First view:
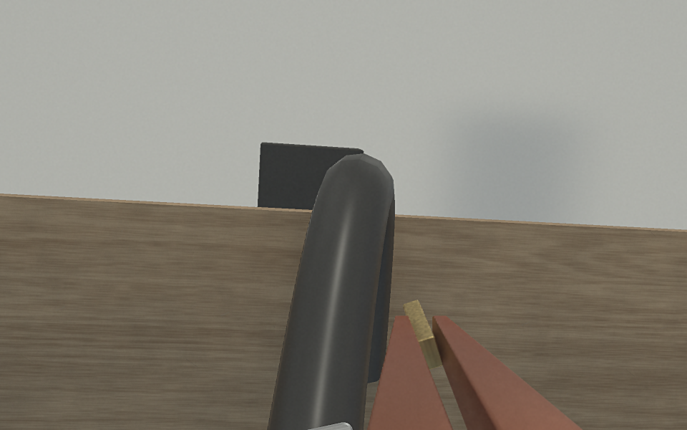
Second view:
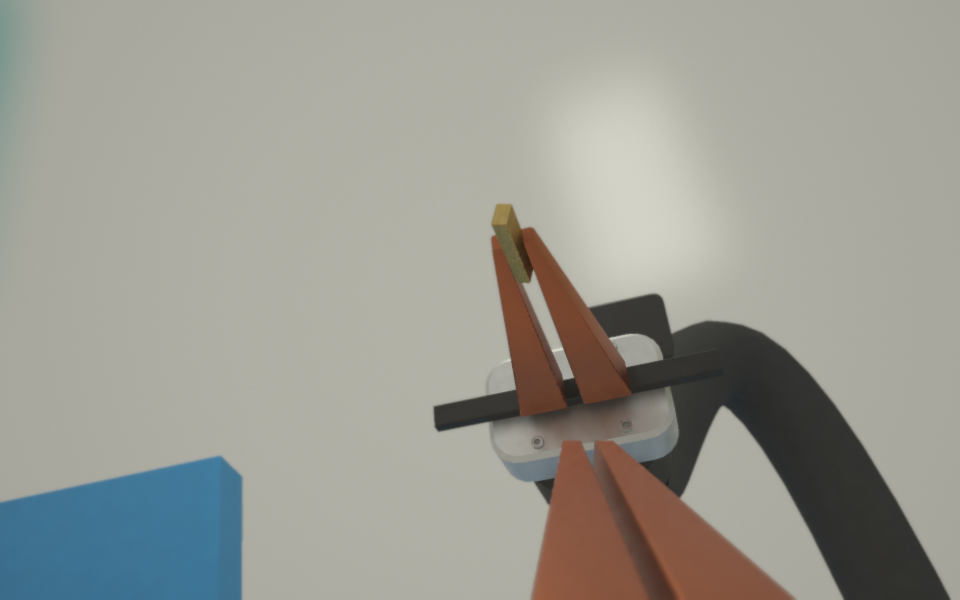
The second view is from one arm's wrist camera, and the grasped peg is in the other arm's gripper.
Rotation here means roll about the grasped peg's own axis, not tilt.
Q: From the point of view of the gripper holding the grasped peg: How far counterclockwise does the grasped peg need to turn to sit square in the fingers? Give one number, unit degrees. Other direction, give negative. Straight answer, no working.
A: -18
